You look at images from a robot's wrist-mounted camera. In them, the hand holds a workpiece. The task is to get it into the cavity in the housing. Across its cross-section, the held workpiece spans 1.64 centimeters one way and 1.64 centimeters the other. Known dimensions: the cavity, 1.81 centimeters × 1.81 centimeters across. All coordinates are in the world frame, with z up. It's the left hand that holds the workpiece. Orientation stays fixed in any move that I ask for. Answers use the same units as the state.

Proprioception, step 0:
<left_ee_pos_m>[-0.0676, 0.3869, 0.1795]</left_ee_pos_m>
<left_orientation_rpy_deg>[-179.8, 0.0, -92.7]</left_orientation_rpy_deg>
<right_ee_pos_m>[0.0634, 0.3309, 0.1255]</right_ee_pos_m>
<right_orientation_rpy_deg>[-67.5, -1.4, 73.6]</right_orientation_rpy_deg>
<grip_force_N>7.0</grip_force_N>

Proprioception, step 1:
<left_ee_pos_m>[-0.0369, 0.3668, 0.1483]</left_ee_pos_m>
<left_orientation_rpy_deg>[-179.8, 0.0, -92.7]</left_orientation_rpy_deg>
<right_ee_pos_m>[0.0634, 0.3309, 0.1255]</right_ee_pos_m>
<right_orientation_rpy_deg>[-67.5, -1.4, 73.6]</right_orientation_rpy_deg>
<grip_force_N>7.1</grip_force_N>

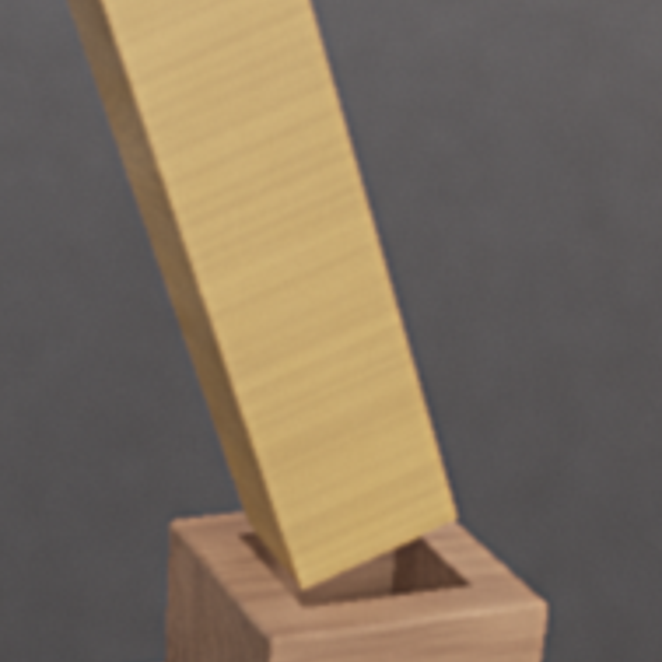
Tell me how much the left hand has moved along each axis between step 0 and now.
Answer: [0.0307, -0.0201, -0.0312]

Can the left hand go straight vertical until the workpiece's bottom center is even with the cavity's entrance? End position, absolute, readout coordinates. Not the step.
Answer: [-0.0369, 0.3668, 0.1441]

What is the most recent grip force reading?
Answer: 7.1 N

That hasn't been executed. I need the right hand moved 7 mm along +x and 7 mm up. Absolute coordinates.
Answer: [0.0704, 0.3309, 0.1325]
